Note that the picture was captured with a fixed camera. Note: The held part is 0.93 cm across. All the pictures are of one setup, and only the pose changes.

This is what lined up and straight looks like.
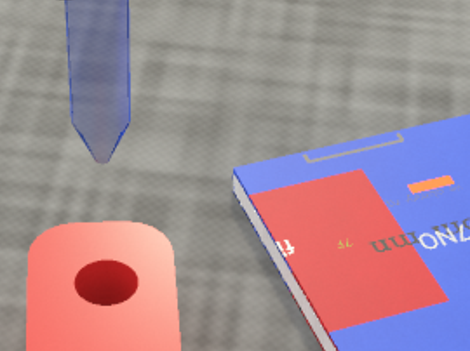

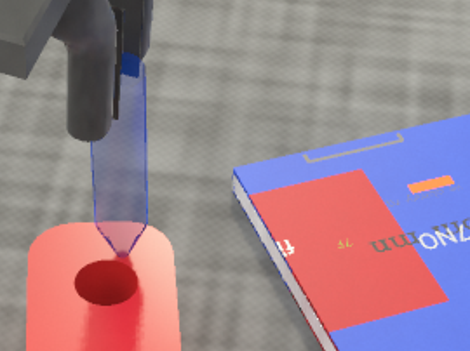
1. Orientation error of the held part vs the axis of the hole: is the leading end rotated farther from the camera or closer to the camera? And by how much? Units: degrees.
3° farther
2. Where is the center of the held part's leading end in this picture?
(122, 253)
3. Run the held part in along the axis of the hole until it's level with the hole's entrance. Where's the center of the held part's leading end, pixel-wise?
(122, 253)
